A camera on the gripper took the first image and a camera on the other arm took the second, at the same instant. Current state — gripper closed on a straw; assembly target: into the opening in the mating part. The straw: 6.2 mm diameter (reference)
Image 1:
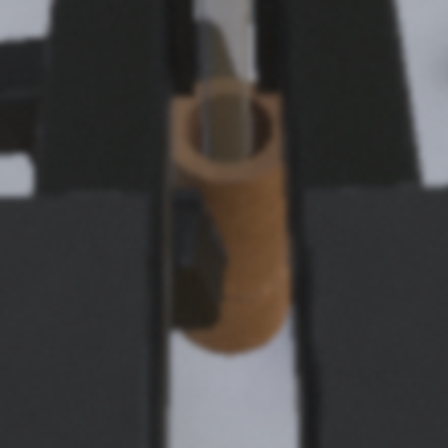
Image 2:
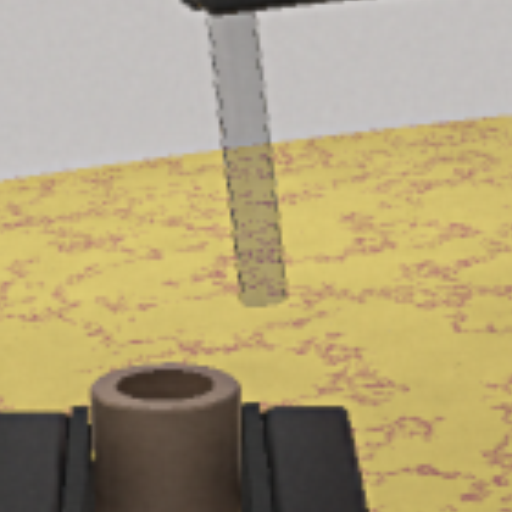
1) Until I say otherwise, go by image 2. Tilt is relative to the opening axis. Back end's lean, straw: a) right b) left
b
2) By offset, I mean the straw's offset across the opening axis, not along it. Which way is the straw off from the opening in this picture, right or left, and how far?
Right, 13.0 mm
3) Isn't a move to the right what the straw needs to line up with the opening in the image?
No
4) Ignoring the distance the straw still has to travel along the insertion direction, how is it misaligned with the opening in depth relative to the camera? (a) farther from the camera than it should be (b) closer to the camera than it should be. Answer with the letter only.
a
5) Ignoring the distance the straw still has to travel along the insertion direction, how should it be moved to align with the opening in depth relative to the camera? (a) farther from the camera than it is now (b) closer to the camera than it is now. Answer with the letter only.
b
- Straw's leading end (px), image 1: [226, 152]
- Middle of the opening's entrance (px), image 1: [228, 127]
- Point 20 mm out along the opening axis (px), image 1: [228, 36]
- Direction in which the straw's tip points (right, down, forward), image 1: [0.02, 0.81, 0.58]
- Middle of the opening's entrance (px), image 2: [165, 384]
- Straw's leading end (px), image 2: [264, 299]
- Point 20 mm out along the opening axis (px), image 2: [162, 236]
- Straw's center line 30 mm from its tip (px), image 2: [237, 71]
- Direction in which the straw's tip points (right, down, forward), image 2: [0.12, 0.93, 0.36]
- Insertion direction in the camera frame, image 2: [0.01, 0.94, 0.34]
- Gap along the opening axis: 0.0111 m
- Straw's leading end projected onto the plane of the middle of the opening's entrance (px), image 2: [264, 381]
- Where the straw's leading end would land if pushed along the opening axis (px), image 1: [227, 199]
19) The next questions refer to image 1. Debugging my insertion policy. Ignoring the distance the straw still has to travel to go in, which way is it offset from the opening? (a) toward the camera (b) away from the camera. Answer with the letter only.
a
